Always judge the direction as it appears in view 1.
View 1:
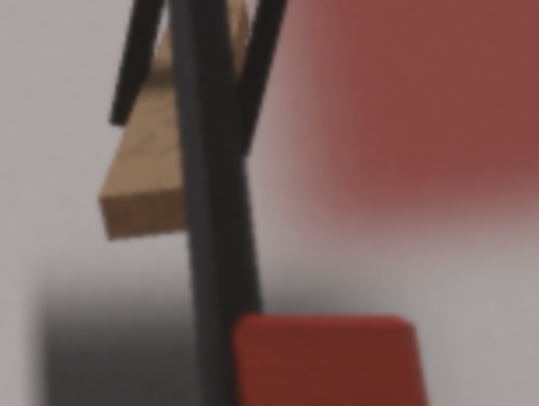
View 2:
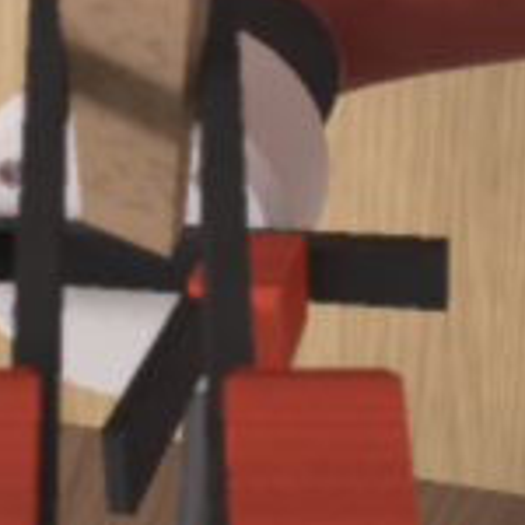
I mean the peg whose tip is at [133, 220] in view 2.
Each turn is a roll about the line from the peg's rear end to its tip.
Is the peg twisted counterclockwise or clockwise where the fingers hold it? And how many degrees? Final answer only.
Counterclockwise, 24°
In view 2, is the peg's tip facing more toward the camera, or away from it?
Away
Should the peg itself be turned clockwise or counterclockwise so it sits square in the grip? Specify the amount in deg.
Clockwise, 24°
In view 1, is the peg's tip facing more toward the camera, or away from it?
Toward
